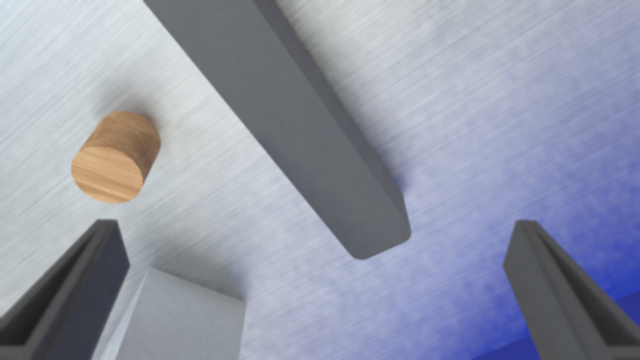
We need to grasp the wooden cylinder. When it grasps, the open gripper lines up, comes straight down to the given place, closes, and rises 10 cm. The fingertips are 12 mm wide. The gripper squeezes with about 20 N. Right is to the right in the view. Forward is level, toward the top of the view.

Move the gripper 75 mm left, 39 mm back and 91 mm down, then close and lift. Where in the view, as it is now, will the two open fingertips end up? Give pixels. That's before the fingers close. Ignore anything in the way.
(23, 155) and (213, 155)

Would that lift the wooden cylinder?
Yes
